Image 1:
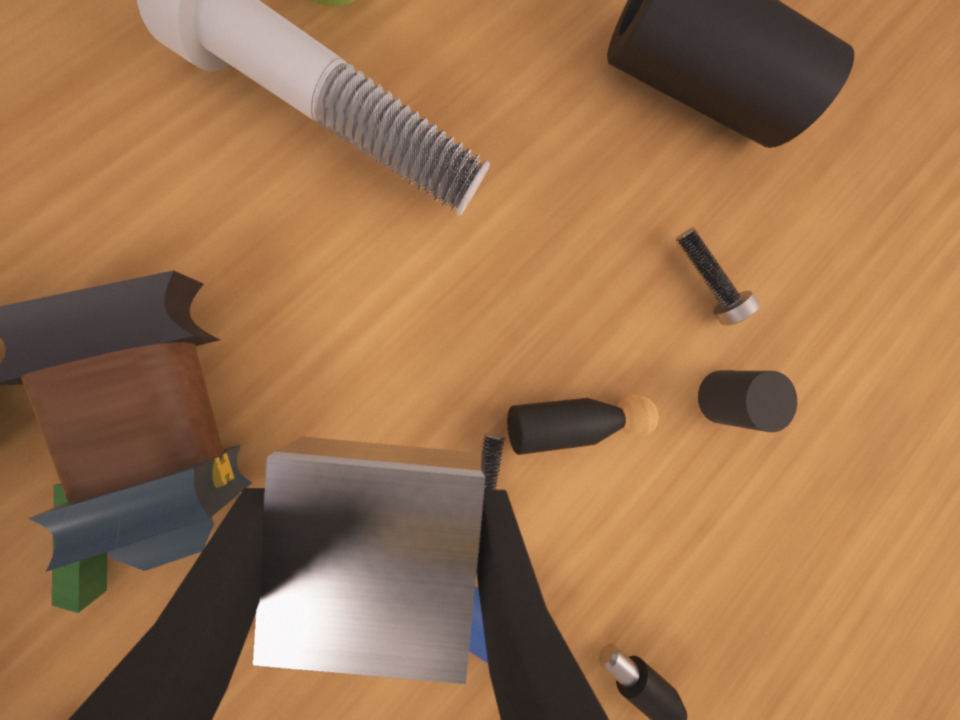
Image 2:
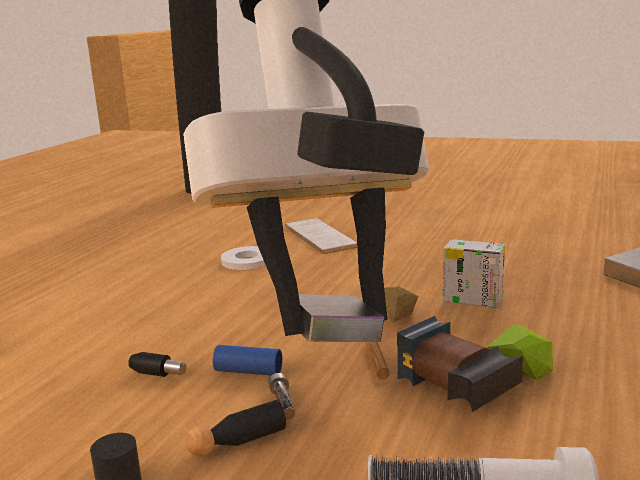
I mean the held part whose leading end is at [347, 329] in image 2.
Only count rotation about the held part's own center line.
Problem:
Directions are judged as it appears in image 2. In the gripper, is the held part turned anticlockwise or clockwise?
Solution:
clockwise
